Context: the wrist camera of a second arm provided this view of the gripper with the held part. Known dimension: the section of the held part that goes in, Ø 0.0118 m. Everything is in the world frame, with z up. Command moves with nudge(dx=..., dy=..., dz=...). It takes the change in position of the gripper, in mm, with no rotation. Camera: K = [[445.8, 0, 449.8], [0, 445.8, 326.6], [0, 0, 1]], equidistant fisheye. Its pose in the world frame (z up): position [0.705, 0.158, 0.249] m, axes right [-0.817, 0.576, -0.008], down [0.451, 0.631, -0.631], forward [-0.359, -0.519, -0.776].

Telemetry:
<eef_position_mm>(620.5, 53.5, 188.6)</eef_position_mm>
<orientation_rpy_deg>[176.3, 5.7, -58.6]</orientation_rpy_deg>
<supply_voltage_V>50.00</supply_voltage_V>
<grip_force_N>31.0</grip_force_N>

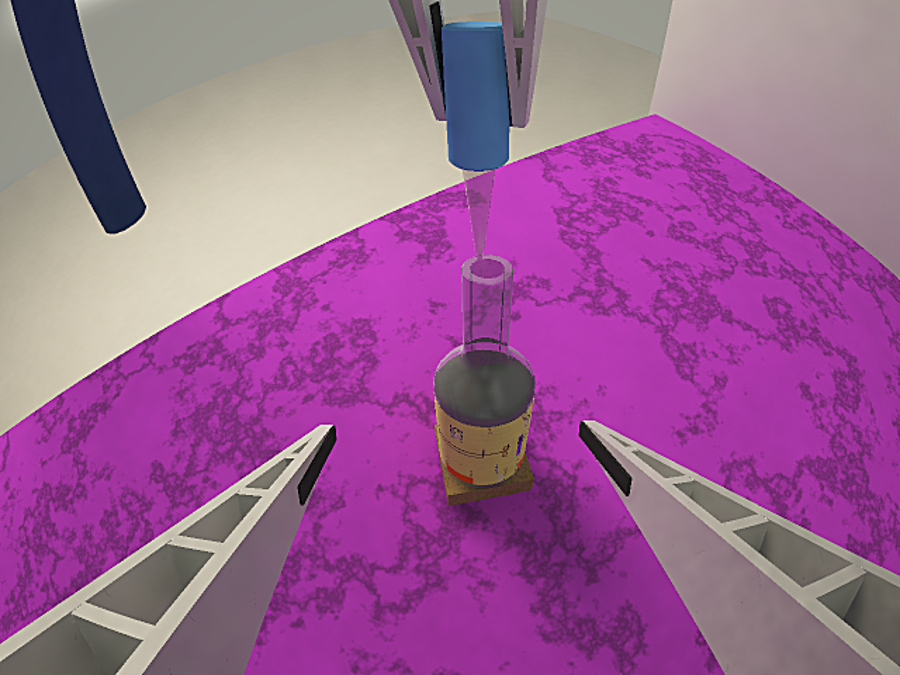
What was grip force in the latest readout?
31.0 N
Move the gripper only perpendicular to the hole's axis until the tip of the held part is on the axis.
nudge(dx=1.1, dy=6.3, dz=1.0)
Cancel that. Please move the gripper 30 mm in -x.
nudge(dx=-30.0, dy=0.0, dz=0.0)
